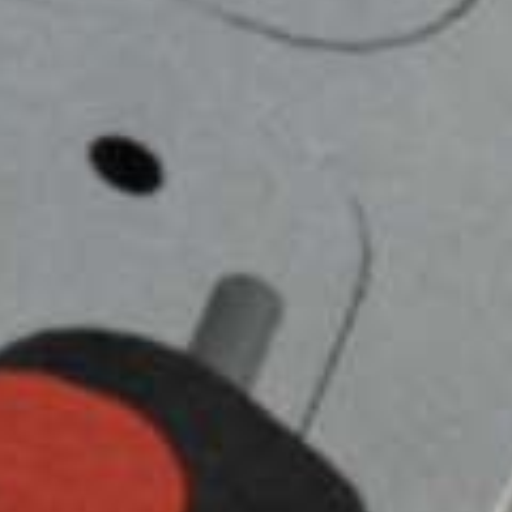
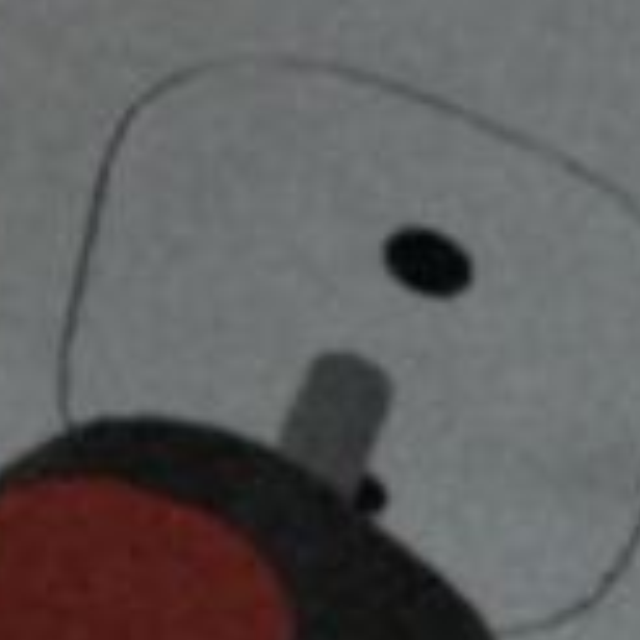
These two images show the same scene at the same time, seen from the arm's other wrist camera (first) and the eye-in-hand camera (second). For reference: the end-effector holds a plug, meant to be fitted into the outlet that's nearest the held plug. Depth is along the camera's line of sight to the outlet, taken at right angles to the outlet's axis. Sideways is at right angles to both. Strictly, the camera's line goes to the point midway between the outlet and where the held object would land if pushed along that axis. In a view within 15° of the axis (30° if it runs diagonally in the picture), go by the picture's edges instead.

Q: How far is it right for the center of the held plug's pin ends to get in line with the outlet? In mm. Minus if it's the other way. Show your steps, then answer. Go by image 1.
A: Tip at (154, 353), outlet at (99, 263)
Gap along the axis ≈ 7.4 mm
Pushed straight in, it lands at (191, 283)
Its miss has a component of 89.5 px right
Scale that way ≈ 16.4 px/mm
Offset = 89.5 / 16.4 = 5.5 mm
Final answer: -5.5
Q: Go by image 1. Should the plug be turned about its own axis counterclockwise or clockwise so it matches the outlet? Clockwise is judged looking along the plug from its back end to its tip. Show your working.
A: Across its tip, its midline runs from (128, 332) to (180, 373)
Matched to the outlet, that would run from (121, 341) to (187, 366)
So it's rolled about 27° clockwise
Final answer: counterclockwise
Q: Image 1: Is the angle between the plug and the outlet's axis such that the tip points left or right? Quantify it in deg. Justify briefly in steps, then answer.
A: Tip at (154, 353)
10 mm back along its center line: (105, 457)
If it were straight, that would be at (101, 457)
The difference has a component of 4.5 px right
At about 17.63 px/mm, that's 4.5 / 17.63 = 0.3 mm
Its back end leans asin(0.3 / 10) = 2° that way, so its tip points left
Final answer: left, 2°
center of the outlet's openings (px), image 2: (385, 381)
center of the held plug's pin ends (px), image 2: (236, 449)
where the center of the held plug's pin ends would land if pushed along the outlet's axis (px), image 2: (273, 362)
